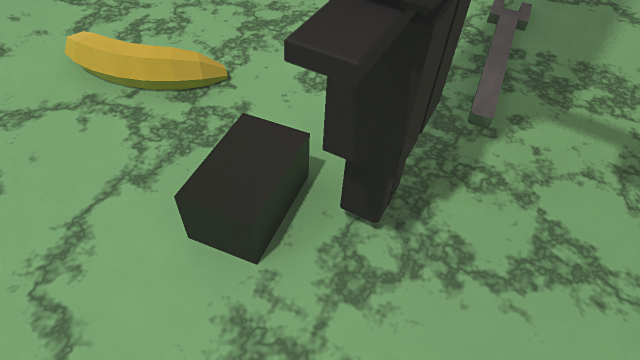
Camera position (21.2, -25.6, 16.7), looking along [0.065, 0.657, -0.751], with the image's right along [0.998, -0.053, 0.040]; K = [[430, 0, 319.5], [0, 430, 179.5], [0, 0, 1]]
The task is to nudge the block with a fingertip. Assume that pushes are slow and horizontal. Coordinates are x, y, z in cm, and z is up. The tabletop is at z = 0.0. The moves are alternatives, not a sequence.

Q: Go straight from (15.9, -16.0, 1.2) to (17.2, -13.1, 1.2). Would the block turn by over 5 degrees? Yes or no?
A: Yes

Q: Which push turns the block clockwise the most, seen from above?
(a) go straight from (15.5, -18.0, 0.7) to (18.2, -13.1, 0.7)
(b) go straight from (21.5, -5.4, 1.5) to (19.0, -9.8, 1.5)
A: (a)

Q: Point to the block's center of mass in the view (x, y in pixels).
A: (249, 184)

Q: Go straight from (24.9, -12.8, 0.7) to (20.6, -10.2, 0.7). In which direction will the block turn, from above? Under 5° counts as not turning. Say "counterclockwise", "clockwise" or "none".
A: counterclockwise

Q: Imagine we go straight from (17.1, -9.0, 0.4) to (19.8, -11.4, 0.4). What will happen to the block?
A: It slides, and turns clockwise by about 20° (seen from above).

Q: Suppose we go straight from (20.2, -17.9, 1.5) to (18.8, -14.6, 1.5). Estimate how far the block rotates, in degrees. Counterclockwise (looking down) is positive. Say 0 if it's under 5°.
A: -27
